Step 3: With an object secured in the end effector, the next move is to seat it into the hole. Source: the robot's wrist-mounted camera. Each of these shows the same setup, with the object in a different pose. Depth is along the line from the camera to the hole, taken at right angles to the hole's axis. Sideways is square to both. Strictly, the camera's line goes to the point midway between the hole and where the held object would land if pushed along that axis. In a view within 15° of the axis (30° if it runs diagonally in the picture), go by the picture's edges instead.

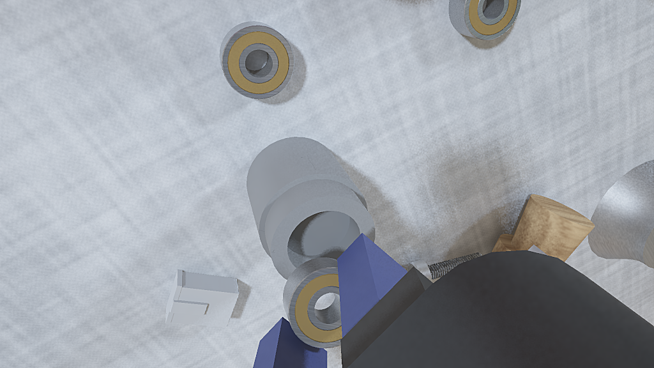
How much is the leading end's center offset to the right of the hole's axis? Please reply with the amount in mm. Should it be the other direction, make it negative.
-8
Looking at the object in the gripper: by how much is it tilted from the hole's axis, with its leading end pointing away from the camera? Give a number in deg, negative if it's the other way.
21
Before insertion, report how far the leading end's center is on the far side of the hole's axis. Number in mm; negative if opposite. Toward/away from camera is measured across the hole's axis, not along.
9

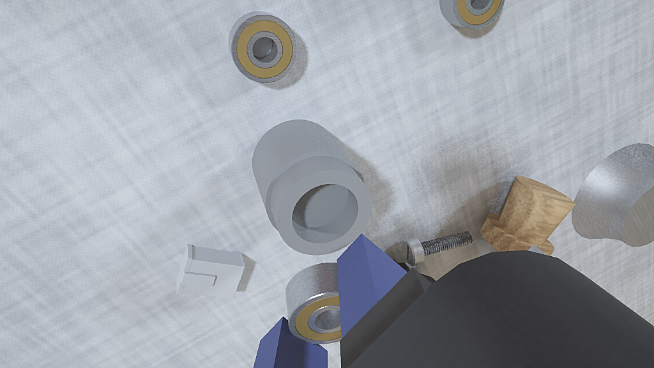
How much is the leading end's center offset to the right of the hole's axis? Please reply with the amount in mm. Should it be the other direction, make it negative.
-12
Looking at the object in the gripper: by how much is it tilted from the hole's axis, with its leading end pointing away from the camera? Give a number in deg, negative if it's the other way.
-5
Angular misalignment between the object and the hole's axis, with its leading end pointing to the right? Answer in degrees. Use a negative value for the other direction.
10
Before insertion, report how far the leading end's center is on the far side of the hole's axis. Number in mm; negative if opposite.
6

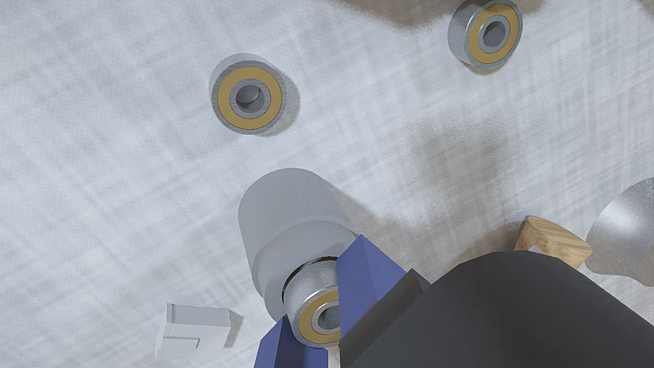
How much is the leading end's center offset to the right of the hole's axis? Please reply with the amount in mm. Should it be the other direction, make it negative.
0
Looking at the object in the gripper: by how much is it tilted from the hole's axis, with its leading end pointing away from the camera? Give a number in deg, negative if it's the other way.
0
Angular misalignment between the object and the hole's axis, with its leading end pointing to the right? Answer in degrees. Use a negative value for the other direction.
0
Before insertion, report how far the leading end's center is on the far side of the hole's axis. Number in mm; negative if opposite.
0

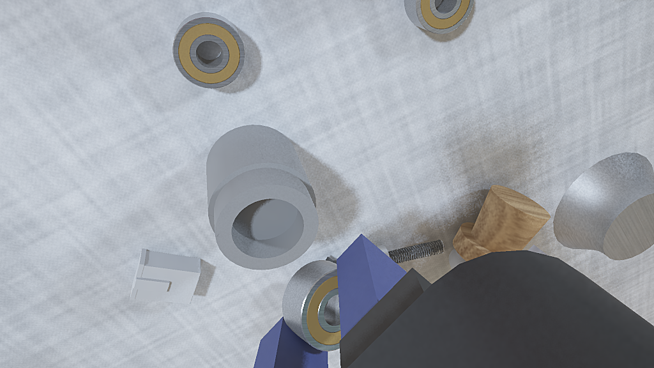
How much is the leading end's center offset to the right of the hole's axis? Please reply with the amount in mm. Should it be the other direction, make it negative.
9
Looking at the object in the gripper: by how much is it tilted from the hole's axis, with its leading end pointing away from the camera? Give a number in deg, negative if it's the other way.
18
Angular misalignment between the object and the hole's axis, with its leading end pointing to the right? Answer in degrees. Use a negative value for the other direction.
-23
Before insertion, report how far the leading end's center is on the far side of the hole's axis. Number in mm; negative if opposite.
12

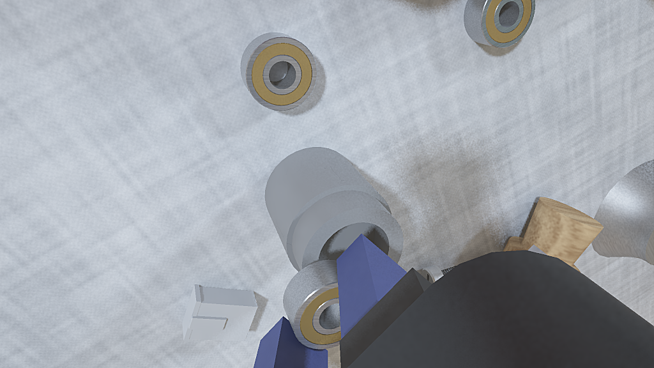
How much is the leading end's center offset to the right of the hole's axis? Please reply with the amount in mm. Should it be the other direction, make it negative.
-16
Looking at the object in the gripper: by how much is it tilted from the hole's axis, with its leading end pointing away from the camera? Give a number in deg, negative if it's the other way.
1
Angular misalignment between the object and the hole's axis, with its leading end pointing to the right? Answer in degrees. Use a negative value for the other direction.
-3
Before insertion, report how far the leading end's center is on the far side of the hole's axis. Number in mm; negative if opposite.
1
